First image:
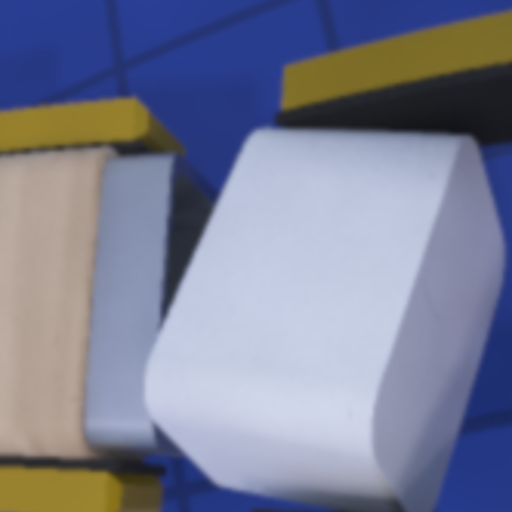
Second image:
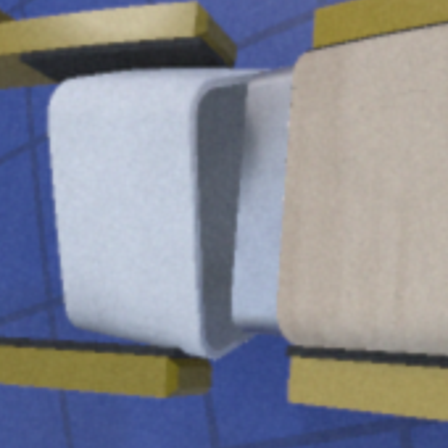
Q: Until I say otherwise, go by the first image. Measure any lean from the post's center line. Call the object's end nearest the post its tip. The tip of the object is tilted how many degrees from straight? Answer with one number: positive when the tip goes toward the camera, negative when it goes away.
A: -14°
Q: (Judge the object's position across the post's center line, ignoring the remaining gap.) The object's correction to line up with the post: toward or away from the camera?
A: Away
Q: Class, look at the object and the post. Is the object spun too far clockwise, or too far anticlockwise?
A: clockwise
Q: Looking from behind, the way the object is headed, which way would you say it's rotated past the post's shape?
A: Clockwise.
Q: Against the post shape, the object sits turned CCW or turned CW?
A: CW
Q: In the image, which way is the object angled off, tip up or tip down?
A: Tip up
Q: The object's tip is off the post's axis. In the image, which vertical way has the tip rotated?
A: Up
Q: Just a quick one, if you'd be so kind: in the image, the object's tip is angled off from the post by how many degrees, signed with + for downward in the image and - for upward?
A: -5°
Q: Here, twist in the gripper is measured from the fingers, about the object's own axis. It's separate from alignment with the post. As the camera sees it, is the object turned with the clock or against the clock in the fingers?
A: with
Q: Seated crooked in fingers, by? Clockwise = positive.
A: +22°
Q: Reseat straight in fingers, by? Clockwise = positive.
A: -22°
